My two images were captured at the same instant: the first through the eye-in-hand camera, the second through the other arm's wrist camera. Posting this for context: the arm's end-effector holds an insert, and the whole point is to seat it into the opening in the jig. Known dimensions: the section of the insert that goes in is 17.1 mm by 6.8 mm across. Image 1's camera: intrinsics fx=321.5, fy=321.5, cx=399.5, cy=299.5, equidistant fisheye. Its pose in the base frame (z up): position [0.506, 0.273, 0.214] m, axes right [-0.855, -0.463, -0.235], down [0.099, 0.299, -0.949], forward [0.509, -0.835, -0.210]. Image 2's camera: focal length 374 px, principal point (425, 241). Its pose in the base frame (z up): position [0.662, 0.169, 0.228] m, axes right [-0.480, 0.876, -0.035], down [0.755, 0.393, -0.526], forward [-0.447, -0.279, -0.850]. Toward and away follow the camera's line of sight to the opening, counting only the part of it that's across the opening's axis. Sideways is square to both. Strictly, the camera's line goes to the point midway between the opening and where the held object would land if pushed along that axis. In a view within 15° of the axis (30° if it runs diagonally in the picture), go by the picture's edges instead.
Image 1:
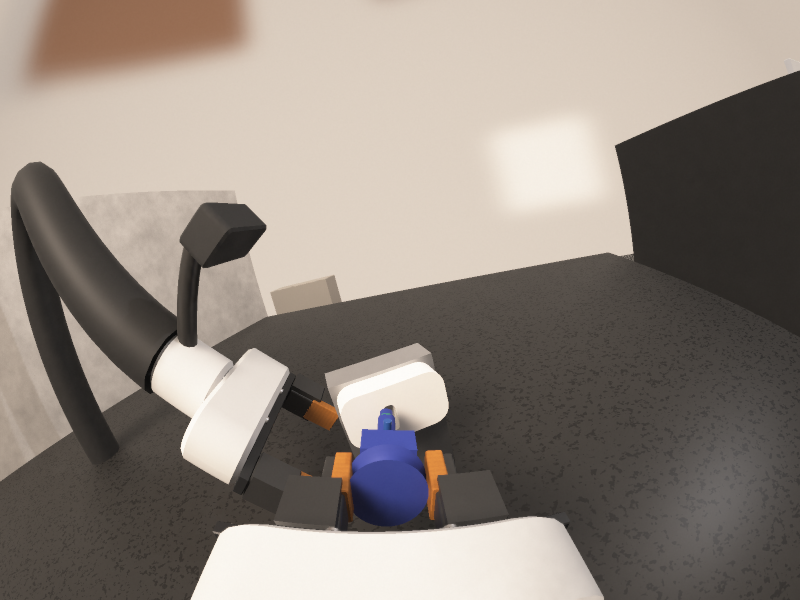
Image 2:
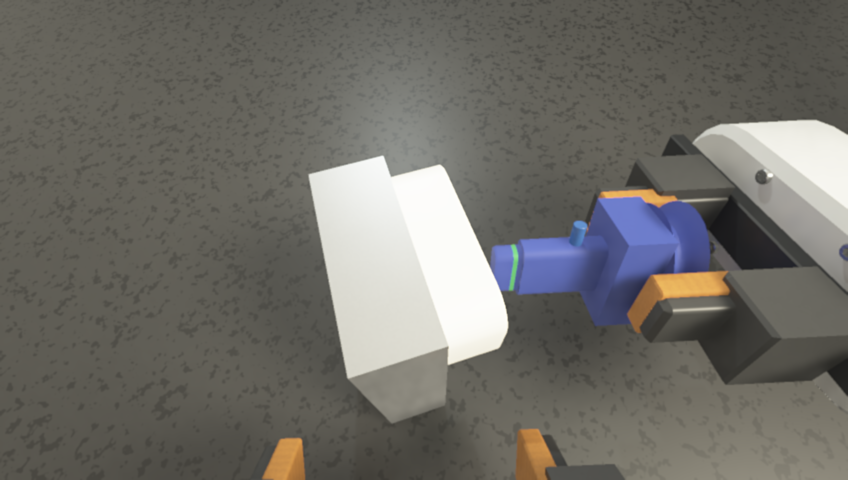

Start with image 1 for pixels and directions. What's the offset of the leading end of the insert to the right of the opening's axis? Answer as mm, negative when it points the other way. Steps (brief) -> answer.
Tip at (385, 421), opening at (391, 418)
Gap along the axis ≈ 5.9 mm
Pushed straight in, it lands at (383, 416)
Its miss has a component of 6.6 px left
Scale that way ≈ 1.76 px/mm
Offset = 6.6 / 1.76 = 3.8 mm
Answer: -3.8
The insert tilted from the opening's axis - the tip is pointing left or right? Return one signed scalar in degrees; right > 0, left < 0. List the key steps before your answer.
Tip at (385, 421)
50 mm back along its center line: (386, 485)
If it were straight, that would be at (416, 476)
The difference has a component of 30.3 px left
At about 2.39 px/mm, that's 30.3 / 2.39 = 12.7 mm
Its rear end leans asin(12.7 / 50) = 15° that way, so its tip points right
Answer: 15
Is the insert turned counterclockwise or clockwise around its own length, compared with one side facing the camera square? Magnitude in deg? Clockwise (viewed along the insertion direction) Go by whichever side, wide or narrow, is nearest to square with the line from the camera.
3° clockwise
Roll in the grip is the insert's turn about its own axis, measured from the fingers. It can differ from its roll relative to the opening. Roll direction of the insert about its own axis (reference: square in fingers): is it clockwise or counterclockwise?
clockwise
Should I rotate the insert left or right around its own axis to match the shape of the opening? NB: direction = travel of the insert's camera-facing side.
left
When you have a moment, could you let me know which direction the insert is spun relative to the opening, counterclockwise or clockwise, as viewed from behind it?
Clockwise
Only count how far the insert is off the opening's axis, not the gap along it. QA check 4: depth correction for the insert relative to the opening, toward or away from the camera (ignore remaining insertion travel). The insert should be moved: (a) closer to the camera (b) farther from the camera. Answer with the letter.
b
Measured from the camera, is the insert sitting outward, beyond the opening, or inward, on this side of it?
Inward
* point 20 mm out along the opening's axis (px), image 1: (402, 435)
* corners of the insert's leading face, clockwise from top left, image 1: (380, 408), (392, 408), (390, 433), (379, 432)
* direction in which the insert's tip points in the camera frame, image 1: [-0.05, -0.21, 0.98]
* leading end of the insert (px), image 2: (492, 269)
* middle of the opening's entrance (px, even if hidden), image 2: (469, 267)
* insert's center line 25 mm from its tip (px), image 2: (569, 265)
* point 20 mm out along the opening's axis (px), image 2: (524, 251)
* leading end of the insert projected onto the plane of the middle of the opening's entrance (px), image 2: (475, 274)
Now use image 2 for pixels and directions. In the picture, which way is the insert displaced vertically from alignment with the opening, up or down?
Down
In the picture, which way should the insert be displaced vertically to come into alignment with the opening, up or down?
Up
